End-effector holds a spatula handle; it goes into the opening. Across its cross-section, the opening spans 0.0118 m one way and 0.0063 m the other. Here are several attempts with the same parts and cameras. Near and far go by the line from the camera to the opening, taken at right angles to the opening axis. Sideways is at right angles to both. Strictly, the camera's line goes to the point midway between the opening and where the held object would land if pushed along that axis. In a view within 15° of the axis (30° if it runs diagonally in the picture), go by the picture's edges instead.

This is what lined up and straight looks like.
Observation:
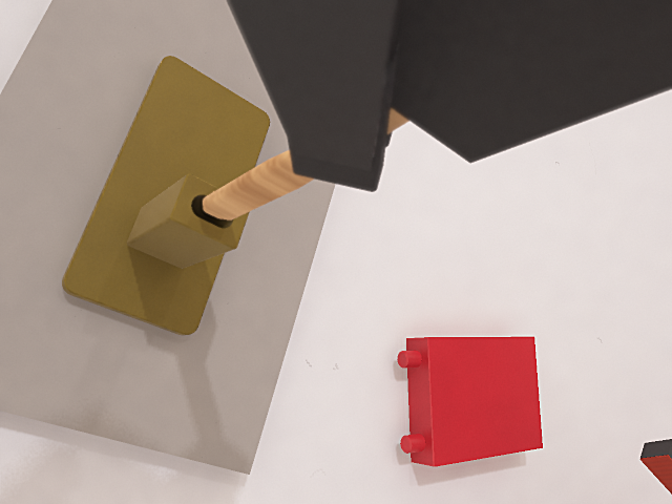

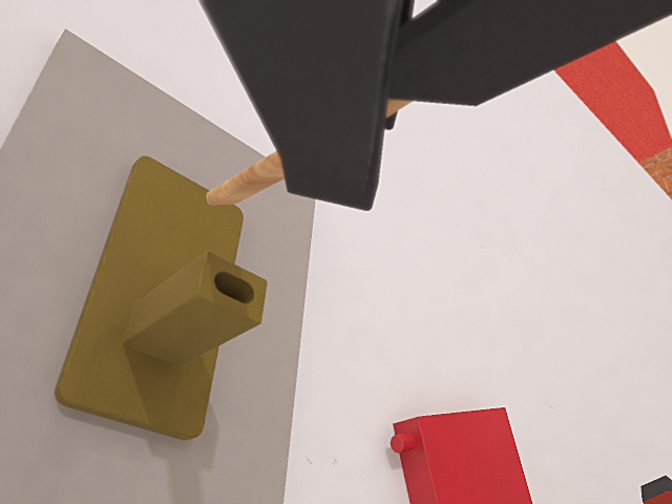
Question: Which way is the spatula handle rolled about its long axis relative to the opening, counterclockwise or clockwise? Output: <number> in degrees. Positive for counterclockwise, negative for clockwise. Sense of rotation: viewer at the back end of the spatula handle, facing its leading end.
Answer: 29
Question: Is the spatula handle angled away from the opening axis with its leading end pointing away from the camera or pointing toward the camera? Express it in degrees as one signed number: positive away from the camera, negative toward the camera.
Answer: 17
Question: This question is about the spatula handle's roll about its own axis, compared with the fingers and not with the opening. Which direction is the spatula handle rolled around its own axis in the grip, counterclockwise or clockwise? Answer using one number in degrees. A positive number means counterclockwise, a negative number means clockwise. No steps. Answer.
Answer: 29
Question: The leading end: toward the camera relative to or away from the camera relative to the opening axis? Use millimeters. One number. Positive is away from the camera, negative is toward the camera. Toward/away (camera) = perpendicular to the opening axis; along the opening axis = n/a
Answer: 12
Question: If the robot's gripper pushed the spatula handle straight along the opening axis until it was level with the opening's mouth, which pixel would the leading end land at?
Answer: [215, 202]

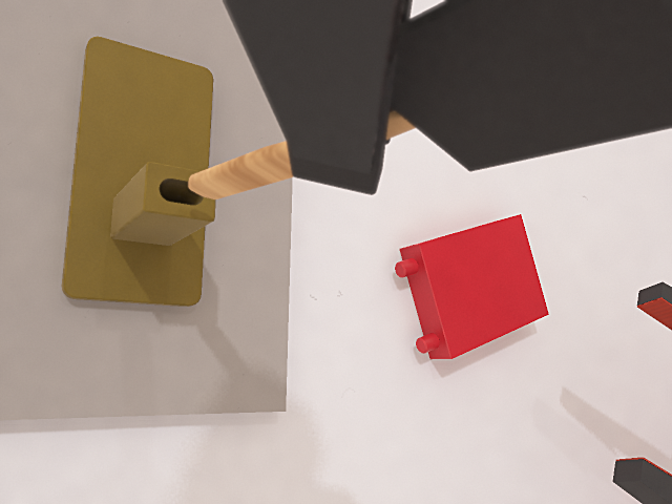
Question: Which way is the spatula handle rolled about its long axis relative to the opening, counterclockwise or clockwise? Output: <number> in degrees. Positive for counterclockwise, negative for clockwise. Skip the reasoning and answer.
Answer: -17
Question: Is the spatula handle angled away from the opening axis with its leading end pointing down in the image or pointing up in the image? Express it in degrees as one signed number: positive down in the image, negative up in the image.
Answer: -4
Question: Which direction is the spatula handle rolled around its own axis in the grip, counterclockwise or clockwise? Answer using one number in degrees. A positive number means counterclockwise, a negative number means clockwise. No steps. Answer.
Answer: 0
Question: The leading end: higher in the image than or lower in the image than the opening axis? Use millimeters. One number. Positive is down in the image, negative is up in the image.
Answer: 1
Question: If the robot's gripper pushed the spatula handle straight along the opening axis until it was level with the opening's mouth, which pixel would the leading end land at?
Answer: [188, 196]

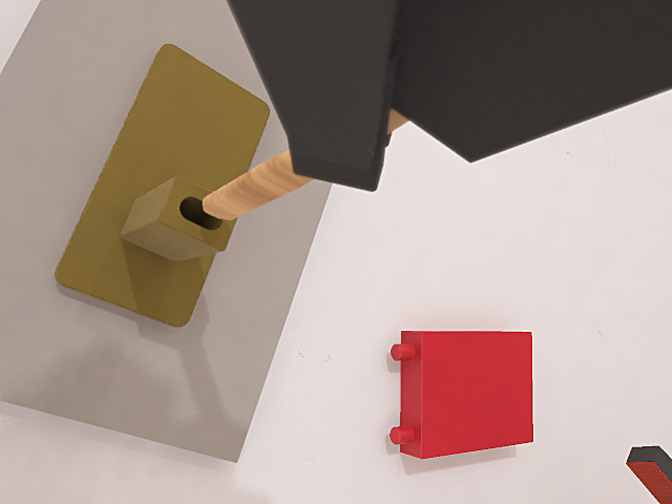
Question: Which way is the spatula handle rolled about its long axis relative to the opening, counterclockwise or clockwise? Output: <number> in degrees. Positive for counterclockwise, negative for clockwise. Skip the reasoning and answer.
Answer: 0
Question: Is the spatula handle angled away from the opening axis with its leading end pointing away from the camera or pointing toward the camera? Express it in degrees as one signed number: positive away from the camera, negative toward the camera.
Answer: -3
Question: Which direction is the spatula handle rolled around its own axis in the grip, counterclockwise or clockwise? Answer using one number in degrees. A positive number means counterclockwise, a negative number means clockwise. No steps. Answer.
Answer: 0
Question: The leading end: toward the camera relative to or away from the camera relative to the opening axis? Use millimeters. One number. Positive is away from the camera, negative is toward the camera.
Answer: 2
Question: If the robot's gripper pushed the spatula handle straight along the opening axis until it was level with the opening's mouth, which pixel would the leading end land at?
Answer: [210, 212]

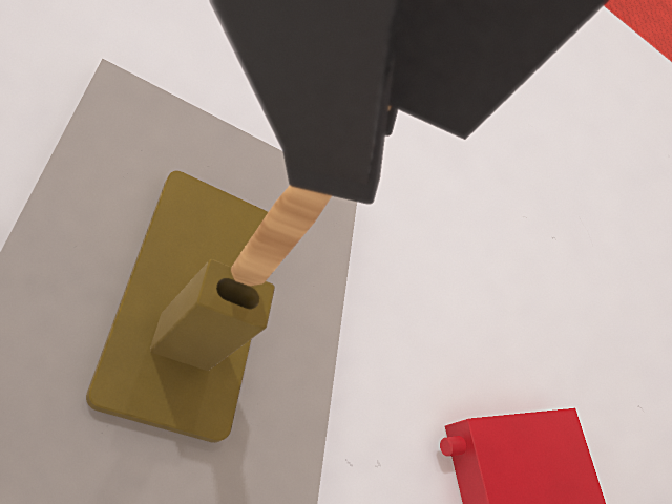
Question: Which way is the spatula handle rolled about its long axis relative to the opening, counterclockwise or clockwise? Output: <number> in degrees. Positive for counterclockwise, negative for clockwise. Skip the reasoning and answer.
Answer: 1
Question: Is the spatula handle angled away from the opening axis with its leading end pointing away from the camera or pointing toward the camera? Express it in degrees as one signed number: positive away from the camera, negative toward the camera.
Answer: 7
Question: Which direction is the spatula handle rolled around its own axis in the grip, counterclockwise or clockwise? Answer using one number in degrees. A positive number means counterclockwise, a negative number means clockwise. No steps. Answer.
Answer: 2
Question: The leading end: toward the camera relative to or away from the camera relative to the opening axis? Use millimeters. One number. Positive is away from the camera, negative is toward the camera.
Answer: 3
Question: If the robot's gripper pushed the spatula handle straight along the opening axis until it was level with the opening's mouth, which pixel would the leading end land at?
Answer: [242, 281]

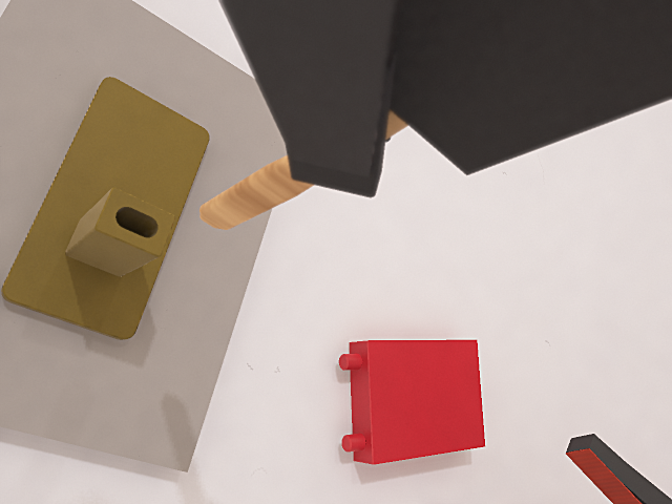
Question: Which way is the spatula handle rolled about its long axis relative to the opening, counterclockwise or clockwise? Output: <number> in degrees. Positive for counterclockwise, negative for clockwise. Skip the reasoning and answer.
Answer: -7
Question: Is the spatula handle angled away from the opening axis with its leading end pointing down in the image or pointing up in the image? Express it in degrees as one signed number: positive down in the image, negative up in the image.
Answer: 0
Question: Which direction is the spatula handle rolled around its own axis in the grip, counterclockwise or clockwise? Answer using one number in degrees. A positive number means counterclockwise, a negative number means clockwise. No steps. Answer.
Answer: -7
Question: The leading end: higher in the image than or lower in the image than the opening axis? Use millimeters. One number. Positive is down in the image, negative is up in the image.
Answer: 3
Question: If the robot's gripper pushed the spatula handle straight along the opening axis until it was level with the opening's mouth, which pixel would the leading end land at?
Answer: [177, 238]

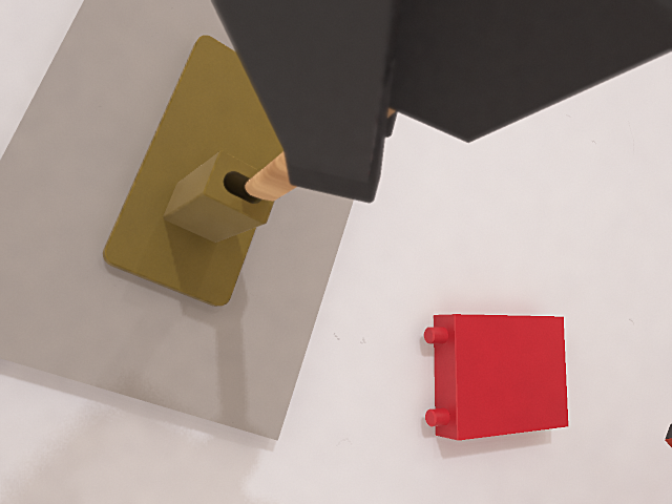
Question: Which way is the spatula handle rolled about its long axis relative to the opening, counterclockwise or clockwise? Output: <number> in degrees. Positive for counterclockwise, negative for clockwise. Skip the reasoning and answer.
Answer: 6
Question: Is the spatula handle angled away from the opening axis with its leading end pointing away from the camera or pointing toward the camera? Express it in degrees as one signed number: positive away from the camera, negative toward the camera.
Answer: 8
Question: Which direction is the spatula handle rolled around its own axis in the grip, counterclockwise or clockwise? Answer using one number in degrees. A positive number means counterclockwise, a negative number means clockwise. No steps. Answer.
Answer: 5
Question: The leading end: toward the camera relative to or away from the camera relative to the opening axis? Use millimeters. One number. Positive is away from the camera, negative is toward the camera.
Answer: 2
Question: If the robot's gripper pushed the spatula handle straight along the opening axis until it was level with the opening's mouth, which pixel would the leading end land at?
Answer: [256, 194]

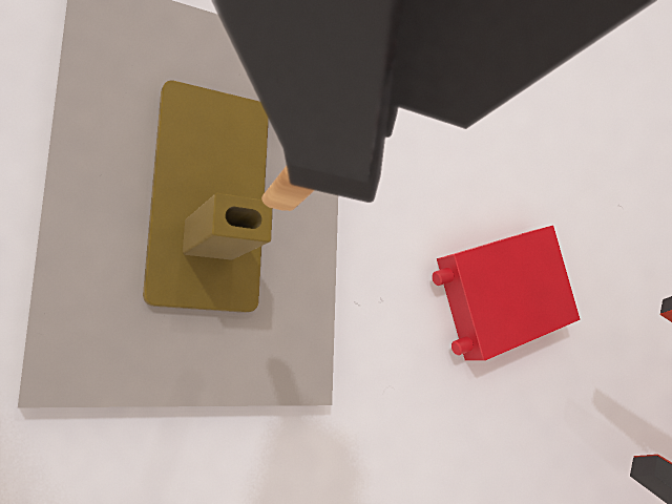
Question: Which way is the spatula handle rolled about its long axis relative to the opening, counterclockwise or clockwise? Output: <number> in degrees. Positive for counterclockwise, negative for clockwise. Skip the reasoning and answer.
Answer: -8
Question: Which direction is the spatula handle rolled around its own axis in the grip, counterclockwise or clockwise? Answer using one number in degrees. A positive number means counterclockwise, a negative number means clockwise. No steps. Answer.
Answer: 8
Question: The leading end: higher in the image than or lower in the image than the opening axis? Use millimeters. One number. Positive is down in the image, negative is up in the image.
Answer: 2
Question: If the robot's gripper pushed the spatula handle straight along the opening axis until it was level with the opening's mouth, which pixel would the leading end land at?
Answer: [244, 224]
